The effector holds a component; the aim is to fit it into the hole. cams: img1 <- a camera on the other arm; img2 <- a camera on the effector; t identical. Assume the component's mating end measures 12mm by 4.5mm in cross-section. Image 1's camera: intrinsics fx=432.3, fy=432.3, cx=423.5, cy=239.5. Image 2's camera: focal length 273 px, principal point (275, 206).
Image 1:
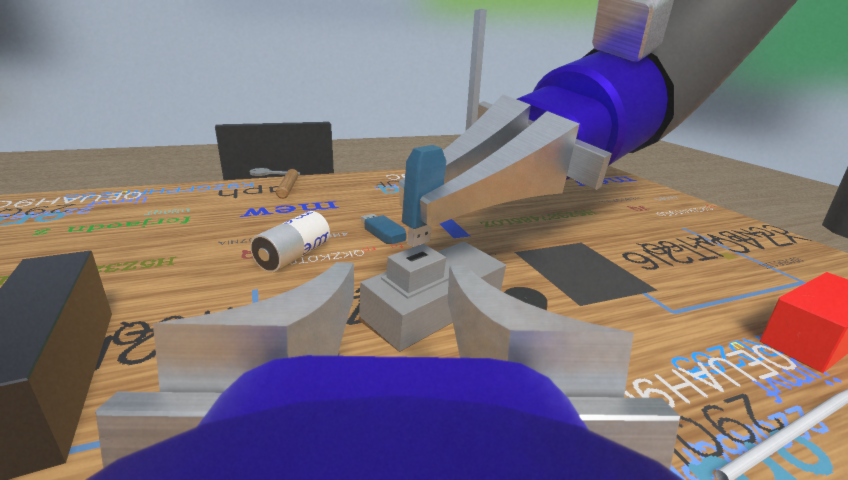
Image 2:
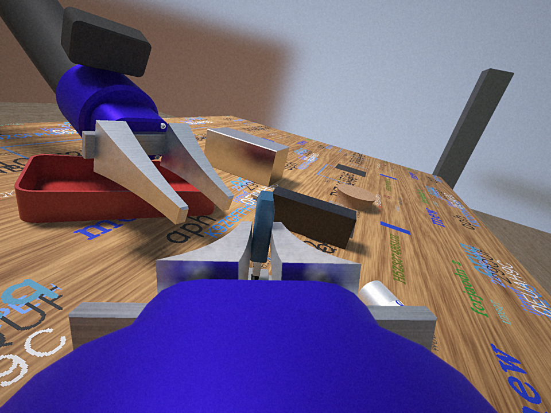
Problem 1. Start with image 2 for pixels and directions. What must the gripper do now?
It's lined up and straight, so guide it straight in.
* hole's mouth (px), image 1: (417, 256)
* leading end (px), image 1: (418, 242)
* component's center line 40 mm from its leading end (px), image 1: (426, 167)
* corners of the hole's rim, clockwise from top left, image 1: (405, 257), (422, 251), (428, 255), (411, 261)
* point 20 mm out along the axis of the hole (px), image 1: (420, 221)
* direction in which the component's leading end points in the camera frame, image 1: [-0.09, 0.88, 0.47]
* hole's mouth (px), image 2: (254, 280)
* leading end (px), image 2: (256, 269)
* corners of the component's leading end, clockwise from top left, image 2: (252, 263), (260, 264), (259, 276), (252, 275)
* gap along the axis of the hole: 8 mm
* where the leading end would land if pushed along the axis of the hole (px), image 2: (254, 280)
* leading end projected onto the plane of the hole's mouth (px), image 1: (417, 256)
